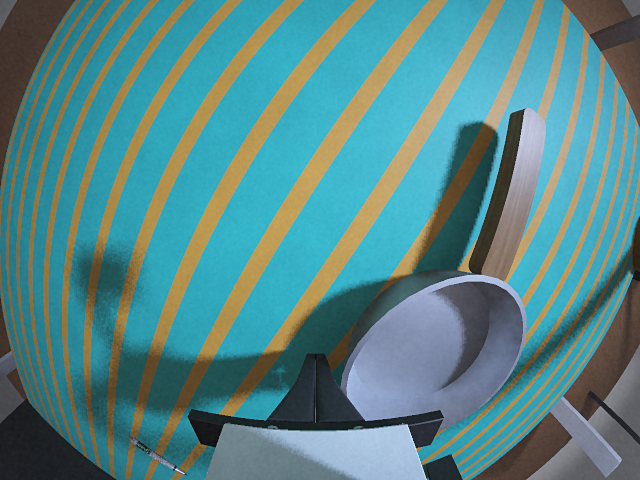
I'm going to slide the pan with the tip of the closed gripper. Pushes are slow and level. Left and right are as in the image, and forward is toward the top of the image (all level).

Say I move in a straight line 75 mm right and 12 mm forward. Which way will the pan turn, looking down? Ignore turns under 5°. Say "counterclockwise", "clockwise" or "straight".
clockwise
